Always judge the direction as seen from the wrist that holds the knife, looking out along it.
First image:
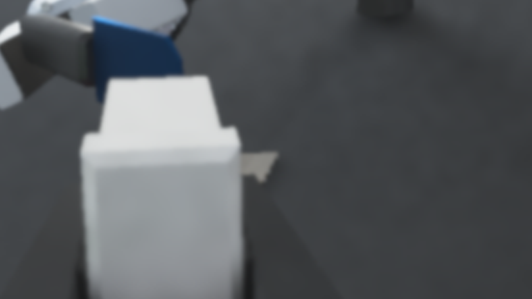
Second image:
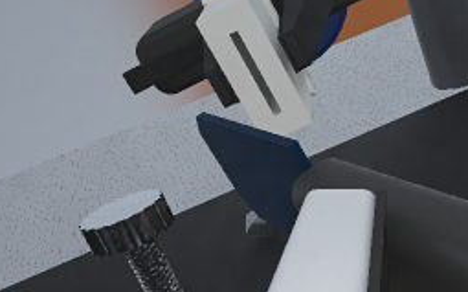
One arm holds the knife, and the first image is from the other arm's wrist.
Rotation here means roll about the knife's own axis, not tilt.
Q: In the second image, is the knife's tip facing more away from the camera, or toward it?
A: away

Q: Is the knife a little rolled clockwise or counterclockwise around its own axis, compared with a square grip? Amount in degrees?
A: counterclockwise, 28°

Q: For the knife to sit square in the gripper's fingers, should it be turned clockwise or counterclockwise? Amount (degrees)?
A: clockwise, 28°
